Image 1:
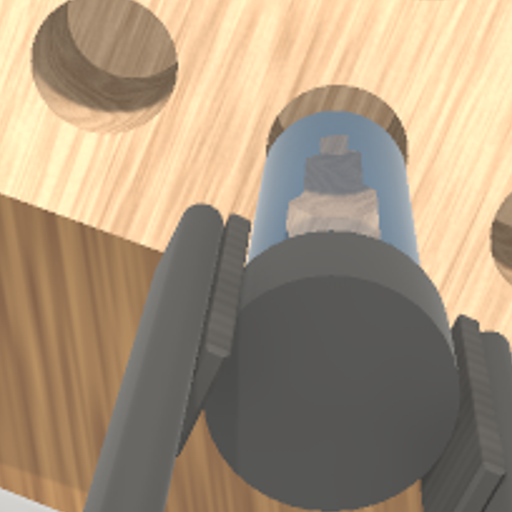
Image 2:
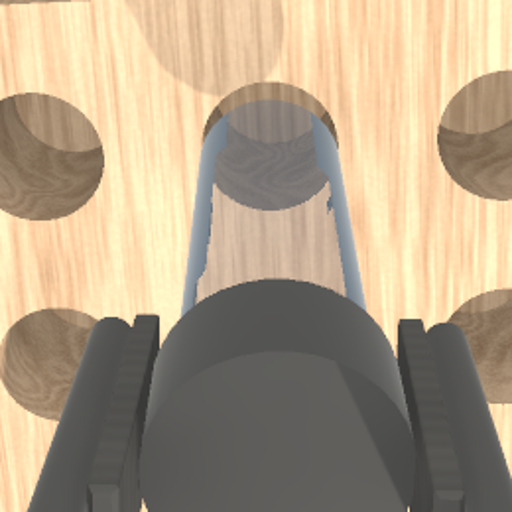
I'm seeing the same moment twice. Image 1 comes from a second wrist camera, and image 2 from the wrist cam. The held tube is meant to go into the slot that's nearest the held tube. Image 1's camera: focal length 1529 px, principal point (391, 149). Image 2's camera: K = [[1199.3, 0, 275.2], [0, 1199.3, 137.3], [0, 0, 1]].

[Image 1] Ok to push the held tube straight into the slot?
Not yet. Swing the held tube's back end 2 degrees away from the camera, pivoting on its tip. Move the held tube 1 mm toward the camera. Then guide it straight in.
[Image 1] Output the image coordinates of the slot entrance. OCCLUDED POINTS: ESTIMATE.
(337, 153)
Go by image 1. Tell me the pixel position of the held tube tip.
(334, 178)
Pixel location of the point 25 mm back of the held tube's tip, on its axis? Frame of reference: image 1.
(334, 233)
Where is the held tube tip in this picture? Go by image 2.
(269, 163)
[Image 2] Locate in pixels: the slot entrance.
(269, 147)
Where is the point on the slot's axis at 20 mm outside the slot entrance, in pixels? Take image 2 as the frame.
(267, 194)
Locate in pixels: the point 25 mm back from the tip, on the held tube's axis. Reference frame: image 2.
(271, 235)
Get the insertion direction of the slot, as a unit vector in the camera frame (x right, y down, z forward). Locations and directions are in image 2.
[0.01, -0.32, 0.95]
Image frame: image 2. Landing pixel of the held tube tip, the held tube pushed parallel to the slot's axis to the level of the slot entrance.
(270, 142)
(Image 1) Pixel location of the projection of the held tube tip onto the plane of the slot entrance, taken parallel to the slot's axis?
(334, 158)
